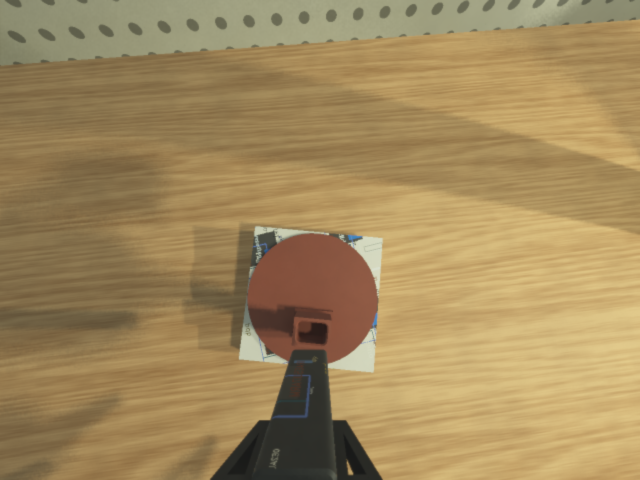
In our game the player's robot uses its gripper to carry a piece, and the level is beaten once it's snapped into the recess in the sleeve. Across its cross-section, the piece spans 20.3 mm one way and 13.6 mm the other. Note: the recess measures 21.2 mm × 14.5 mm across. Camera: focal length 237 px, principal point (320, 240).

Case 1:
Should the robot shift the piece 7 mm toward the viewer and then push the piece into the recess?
No. Twist the piece 5 degrees clockwise, as seen from its tail end. Then make that move, and push it straight in.
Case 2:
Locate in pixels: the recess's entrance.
(311, 333)
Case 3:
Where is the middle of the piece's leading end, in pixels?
(309, 361)
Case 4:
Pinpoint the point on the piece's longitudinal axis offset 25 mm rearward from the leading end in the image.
(306, 382)
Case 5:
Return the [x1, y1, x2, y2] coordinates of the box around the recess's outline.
[295, 321, 327, 345]
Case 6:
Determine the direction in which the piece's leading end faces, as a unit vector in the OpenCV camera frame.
[0.00, 0.10, 0.99]
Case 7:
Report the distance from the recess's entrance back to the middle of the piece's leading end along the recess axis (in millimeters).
32
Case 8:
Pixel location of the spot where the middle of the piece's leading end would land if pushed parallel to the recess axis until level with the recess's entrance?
(311, 342)
